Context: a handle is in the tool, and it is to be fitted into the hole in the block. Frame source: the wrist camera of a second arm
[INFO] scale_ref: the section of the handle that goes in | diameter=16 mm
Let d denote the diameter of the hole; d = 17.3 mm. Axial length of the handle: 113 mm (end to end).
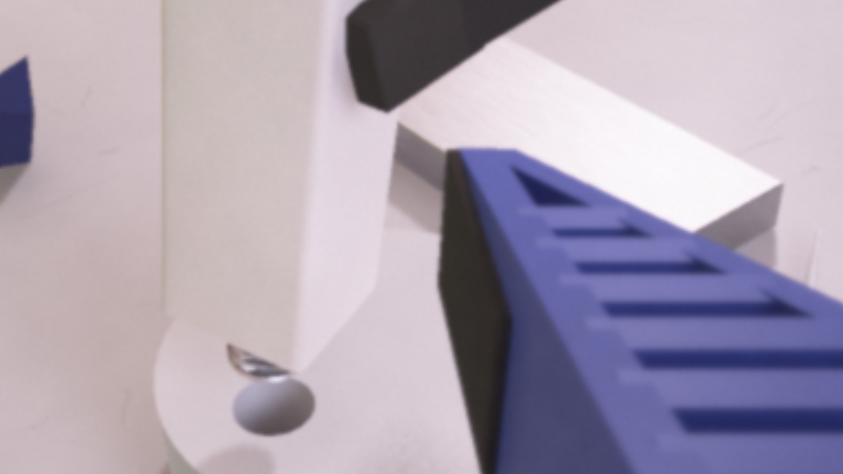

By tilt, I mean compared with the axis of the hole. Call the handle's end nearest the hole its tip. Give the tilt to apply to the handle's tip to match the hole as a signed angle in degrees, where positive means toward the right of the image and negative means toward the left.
+9°
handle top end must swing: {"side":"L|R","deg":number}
{"side":"L","deg":9}
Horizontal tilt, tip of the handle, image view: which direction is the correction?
Right
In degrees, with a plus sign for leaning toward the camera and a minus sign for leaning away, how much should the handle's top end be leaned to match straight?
-2°
